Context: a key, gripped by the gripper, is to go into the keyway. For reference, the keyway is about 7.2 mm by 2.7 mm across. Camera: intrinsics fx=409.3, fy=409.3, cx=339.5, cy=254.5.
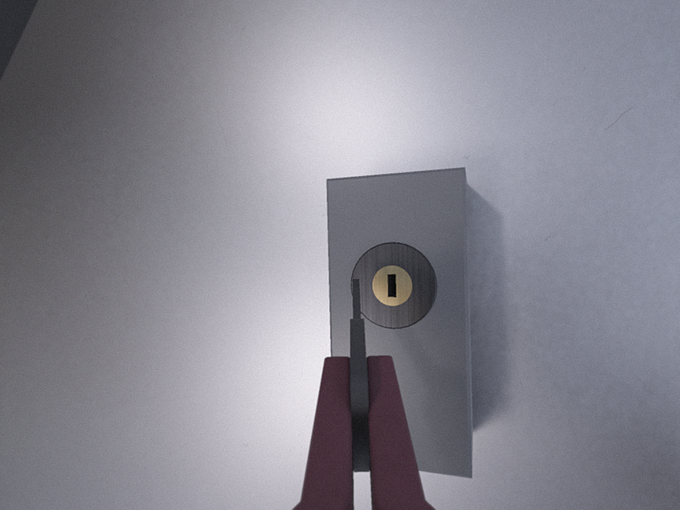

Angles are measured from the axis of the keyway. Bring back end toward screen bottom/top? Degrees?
Toward screen top, 29°
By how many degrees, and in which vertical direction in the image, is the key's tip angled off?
29° up
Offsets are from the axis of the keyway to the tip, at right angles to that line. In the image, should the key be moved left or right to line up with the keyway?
Right
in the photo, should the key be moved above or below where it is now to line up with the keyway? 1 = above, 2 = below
2
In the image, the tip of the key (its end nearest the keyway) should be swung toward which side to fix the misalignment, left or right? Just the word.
right
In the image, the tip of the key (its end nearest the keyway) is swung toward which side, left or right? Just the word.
left
